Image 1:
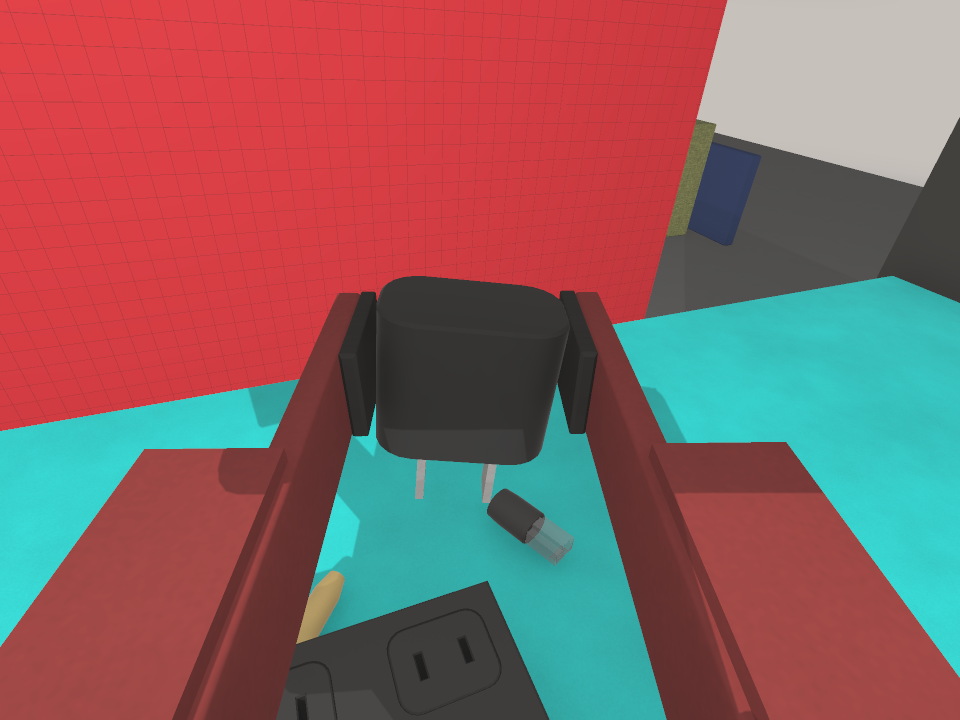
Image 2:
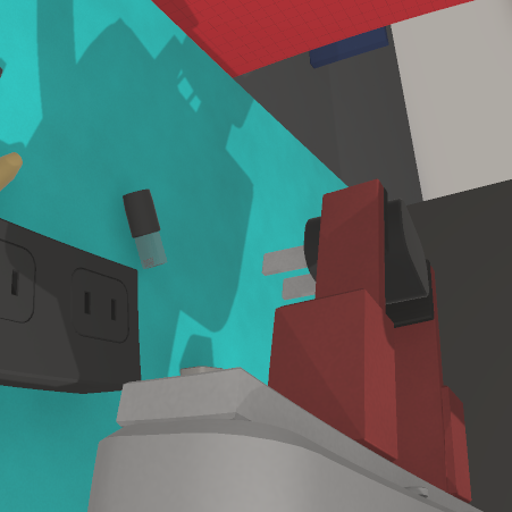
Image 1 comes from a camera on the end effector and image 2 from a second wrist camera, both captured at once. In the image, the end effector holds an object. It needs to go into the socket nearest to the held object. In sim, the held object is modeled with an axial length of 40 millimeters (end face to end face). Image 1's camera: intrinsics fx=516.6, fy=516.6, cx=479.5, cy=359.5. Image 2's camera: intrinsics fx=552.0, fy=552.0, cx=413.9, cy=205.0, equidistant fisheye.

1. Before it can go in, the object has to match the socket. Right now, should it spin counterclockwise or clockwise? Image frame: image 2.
counterclockwise
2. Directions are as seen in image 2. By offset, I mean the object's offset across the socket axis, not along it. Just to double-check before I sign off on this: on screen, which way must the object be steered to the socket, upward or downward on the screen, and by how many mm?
Upward, 2.6 mm
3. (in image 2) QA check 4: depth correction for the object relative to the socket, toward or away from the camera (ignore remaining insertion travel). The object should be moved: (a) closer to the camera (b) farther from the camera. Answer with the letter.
b
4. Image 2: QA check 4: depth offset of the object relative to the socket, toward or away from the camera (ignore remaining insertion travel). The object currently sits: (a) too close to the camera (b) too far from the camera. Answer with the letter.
a
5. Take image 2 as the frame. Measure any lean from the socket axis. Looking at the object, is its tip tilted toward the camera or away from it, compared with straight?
toward
